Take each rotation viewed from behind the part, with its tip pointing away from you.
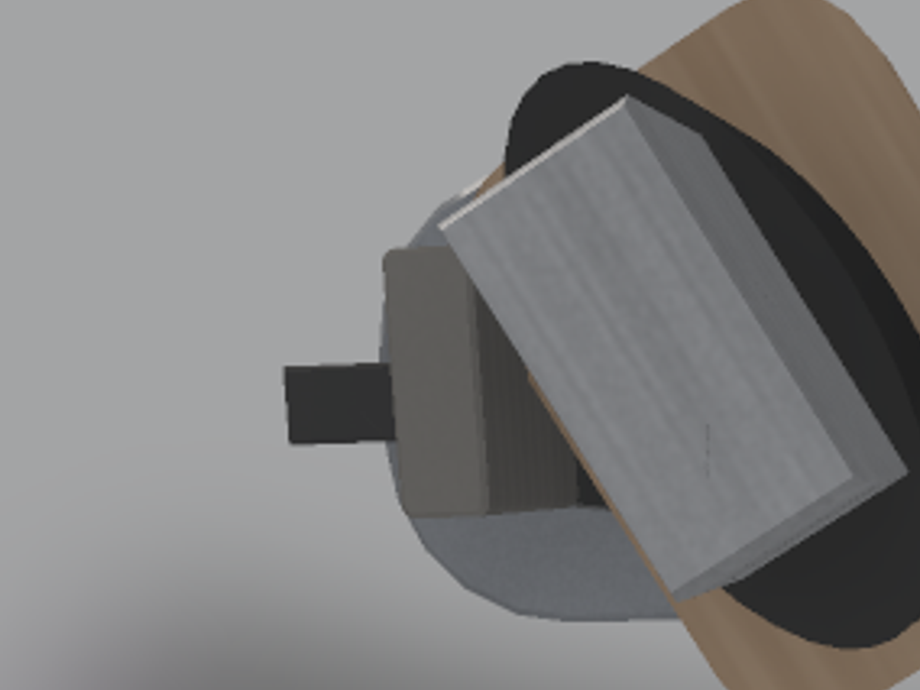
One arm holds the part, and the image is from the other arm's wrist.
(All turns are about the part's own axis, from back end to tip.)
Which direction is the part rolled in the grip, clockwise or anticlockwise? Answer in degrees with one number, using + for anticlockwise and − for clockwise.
-30
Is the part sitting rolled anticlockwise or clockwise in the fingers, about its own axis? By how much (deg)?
clockwise, 30 degrees
